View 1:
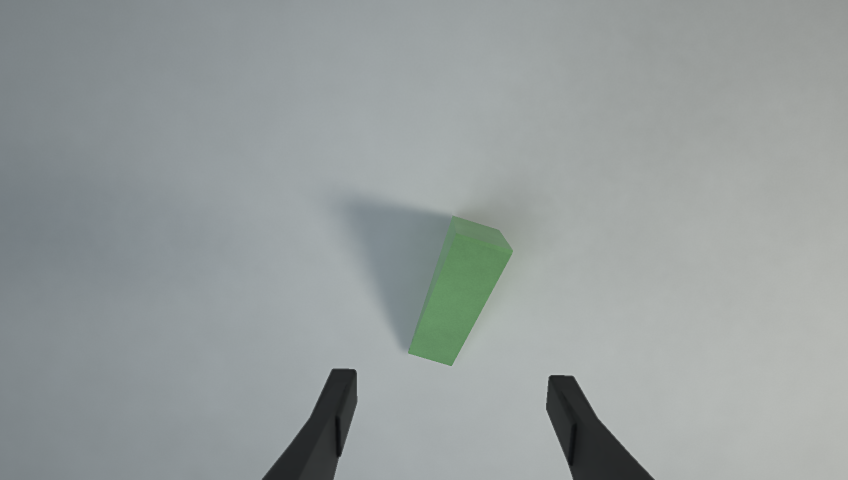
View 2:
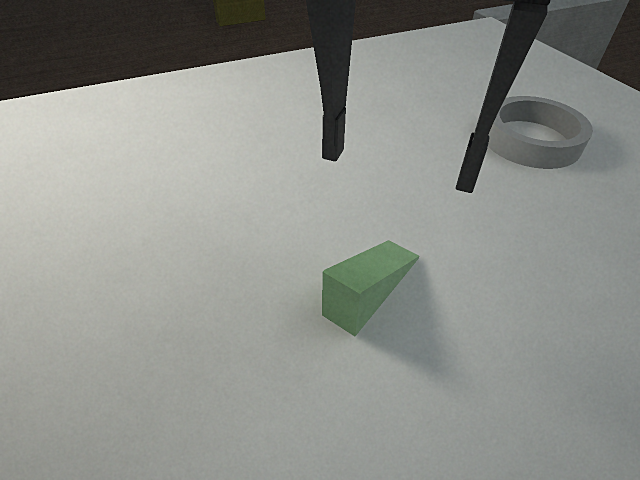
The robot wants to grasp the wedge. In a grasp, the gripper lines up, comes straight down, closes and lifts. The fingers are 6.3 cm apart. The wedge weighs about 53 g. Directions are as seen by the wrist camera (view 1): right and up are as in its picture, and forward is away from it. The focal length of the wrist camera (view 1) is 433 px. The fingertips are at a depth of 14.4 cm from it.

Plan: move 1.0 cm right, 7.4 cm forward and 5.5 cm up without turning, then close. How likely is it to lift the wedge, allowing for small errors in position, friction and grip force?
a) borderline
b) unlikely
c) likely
c

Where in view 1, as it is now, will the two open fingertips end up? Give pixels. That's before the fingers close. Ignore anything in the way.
(400, 227) and (525, 230)

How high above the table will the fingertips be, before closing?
2.3 cm

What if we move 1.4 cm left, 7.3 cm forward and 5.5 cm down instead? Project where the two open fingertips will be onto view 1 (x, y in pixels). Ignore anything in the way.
(351, 446) and (477, 451)

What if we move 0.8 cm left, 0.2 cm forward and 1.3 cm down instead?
(334, 420) and (520, 427)
